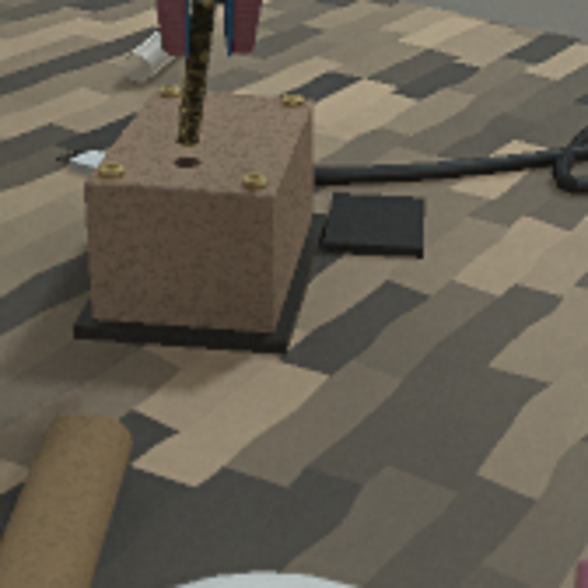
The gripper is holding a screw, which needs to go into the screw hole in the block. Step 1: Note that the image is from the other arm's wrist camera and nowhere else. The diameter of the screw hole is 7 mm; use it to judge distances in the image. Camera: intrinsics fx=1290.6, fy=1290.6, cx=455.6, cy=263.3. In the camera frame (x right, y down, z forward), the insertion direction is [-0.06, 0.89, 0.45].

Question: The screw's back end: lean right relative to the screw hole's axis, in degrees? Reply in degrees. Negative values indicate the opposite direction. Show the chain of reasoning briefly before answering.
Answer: Leading end at [187, 142]
30 mm back along its center line: [202, 21]
If it were straight, that would be at [183, 21]
The difference has a component of 18.1 px right
At about 4.42 px/mm, that's 18.1 / 4.42 = 4.1 mm
Its back end leans asin(4.1 / 30) = 8° that way, so its leading end points left
Answer: 8

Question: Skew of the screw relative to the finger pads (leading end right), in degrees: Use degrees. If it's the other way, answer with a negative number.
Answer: -8

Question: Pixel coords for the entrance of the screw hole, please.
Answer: [187, 162]

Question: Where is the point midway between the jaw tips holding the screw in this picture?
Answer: [206, 42]

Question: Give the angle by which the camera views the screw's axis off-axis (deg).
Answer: 70

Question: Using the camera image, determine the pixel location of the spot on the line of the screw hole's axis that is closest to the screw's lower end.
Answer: [185, 119]

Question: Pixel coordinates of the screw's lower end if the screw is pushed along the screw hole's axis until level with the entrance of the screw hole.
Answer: [189, 187]

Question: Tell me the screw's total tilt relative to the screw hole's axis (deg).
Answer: 8
